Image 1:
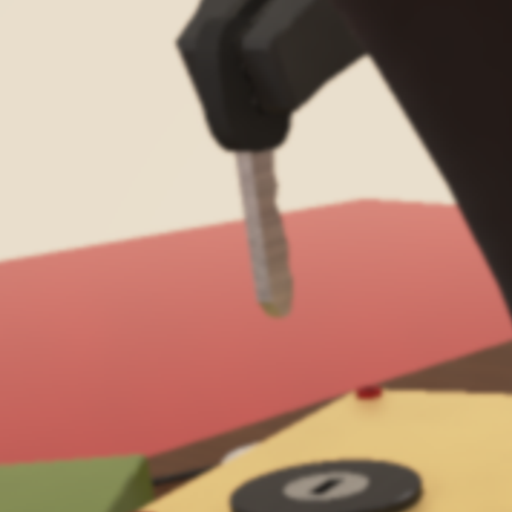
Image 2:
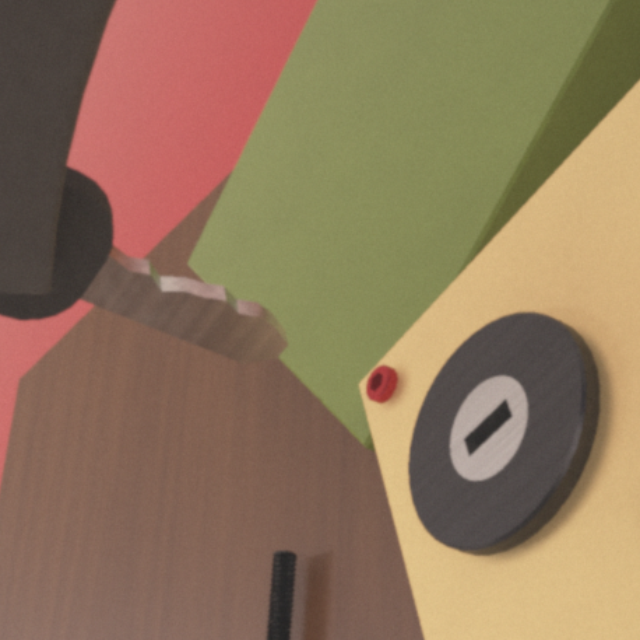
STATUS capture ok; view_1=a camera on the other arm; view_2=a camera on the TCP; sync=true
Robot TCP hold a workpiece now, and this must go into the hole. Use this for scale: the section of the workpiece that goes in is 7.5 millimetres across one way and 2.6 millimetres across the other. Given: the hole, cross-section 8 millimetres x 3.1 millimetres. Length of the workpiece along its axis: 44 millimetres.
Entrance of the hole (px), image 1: (326, 486)
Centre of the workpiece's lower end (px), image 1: (279, 315)
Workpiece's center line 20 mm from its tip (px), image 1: (260, 184)
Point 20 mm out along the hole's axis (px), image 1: (309, 368)
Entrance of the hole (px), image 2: (487, 428)
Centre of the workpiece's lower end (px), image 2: (281, 344)
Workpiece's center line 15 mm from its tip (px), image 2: (171, 299)
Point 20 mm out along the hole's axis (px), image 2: (356, 374)
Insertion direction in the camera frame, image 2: [0.88, 0.33, 0.35]
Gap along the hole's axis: 28.8 mm
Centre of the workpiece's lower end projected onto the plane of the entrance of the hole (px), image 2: (471, 421)
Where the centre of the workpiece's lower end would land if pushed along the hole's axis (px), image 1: (305, 489)
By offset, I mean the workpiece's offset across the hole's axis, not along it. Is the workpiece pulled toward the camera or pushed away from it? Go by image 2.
pushed
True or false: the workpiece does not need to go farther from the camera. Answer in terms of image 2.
True
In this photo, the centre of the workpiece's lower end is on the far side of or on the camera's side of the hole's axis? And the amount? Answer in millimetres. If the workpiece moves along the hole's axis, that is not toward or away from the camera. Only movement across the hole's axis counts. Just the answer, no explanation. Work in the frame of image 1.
0.3 mm to the camera's side
